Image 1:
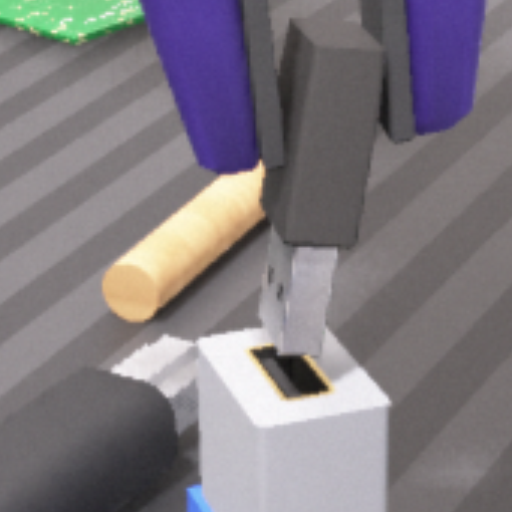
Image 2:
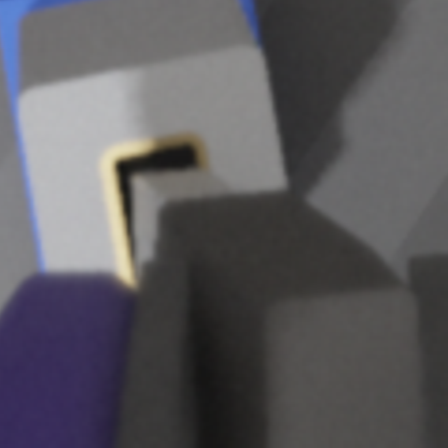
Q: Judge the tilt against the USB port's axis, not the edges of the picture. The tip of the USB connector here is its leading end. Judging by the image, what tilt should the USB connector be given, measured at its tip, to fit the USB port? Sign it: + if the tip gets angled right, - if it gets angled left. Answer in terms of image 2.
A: 11°

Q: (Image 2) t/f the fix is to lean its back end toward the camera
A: false

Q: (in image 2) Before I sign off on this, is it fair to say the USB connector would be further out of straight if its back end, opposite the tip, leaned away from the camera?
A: No

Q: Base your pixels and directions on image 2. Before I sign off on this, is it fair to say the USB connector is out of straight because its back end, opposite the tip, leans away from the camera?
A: No

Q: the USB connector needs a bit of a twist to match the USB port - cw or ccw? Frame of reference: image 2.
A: ccw
